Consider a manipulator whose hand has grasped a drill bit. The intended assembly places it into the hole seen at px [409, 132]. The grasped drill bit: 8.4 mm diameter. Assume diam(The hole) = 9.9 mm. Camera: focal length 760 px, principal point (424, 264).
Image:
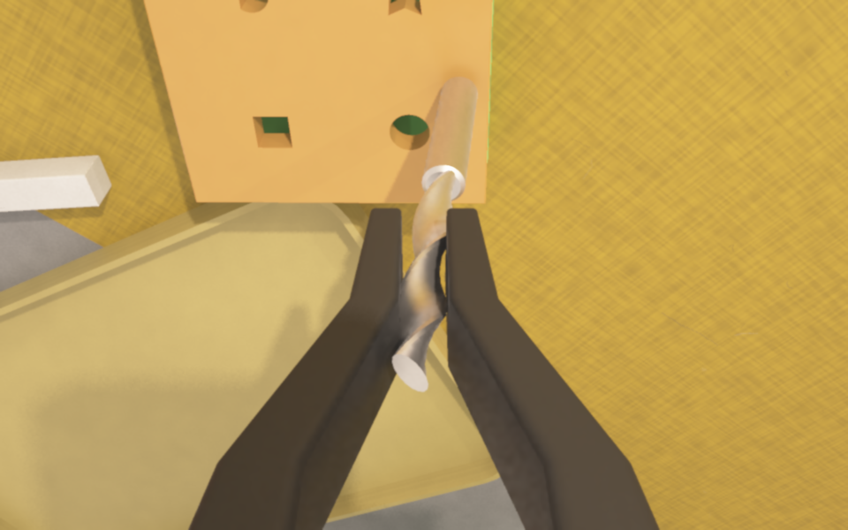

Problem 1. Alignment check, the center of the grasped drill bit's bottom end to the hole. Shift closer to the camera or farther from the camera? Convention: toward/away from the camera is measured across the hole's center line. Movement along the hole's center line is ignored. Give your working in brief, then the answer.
Leading end at (459, 91), hole at (409, 132)
Gap along the axis ≈ 2.1 mm
Pushed straight in, it lands at (459, 87)
Its miss has a component of 48.1 px closer to the camera
Scale that way ≈ 3.76 px/mm
Offset = 48.1 / 3.76 = 12.8 mm
So: farther
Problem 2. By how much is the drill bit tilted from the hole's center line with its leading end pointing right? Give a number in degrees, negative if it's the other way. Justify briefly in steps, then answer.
Leading end at (459, 91)
50 mm back along its center line: (437, 219)
If it were straight, that would be at (458, 221)
The difference has a component of 21.0 px left
At about 5.55 px/mm, that's 21.0 / 5.55 = 3.8 mm
Its back end leans asin(3.8 / 50) = 4° that way, so its leading end points right
So: 4
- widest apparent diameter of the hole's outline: 40 px
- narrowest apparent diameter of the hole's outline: 35 px
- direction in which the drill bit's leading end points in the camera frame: [0.12, -0.64, 0.76]
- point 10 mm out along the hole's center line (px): (407, 154)
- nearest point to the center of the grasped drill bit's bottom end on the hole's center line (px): (409, 137)
